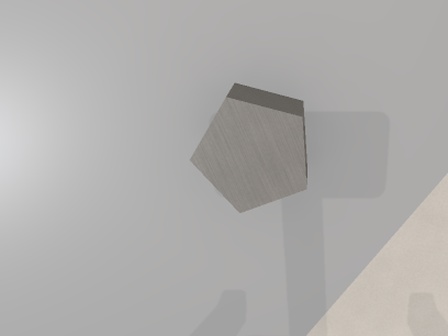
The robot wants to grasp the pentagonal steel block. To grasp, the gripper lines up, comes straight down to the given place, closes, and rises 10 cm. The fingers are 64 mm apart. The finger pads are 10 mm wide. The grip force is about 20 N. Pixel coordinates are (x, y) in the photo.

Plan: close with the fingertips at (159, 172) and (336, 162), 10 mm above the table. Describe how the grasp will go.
It's held firmly, and lifts cleanly.
